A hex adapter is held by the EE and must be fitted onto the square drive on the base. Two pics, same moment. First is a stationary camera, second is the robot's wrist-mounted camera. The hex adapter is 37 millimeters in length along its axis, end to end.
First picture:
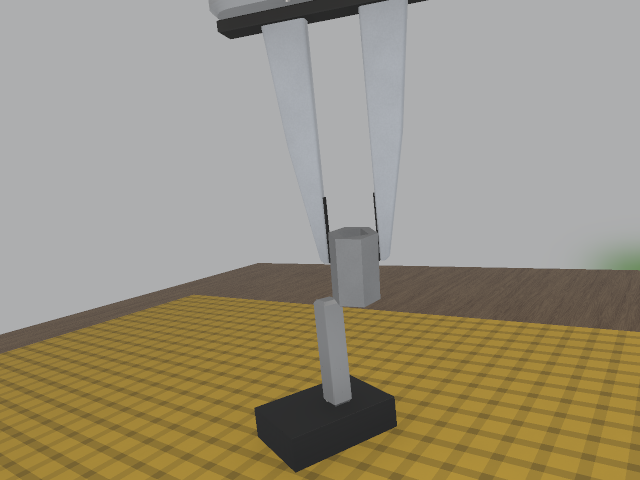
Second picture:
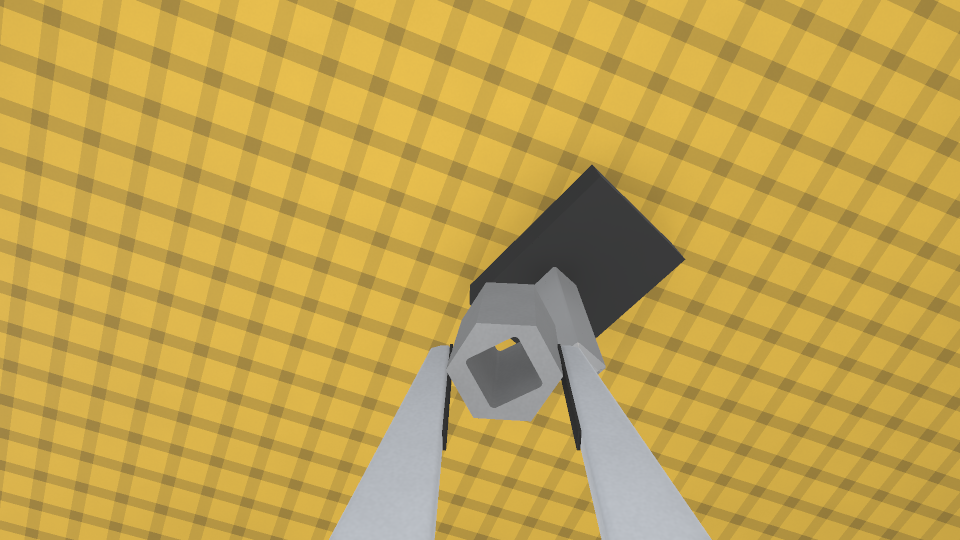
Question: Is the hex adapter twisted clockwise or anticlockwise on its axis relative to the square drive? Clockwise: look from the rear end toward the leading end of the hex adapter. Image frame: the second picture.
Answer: Clockwise
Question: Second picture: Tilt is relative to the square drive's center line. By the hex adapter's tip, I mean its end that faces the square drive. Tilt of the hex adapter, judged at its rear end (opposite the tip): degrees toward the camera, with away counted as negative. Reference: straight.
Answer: 10°
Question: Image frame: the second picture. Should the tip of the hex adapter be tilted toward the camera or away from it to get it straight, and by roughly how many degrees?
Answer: Toward the camera, 10°
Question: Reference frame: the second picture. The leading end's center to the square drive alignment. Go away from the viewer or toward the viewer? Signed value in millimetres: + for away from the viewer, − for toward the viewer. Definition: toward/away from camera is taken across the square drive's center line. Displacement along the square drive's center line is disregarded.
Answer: 22.8
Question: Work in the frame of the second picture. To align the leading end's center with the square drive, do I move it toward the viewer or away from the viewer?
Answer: Away
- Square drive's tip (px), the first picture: (327,299)
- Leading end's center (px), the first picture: (356,298)
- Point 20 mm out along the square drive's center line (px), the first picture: (323,265)
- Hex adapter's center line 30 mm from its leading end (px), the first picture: (353,244)
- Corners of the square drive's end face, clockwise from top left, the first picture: (315,299), (329,295), (339,298), (324,302)
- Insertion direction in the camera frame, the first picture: [0.10, 0.99, 0.11]
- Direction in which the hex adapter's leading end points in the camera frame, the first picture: [0.07, 0.96, 0.29]
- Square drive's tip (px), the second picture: (578,371)
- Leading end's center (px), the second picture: (508,322)
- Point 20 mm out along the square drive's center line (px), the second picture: (589,411)
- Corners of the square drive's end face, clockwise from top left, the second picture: (552,372), (578,349), (603,370), (577,392)
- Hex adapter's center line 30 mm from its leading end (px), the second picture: (505,362)
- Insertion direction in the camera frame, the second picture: [0.00, -0.38, 0.92]
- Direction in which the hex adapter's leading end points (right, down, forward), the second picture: [0.07, -0.23, 0.97]
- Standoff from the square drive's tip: 4.6 mm
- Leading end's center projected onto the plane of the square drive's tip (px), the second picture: (507,314)
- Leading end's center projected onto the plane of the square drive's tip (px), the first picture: (357,306)
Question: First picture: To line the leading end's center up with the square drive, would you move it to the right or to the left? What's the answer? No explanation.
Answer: Left
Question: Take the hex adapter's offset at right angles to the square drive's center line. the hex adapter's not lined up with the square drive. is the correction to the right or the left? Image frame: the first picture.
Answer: to the left
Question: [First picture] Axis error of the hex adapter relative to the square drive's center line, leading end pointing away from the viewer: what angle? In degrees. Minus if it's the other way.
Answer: 10
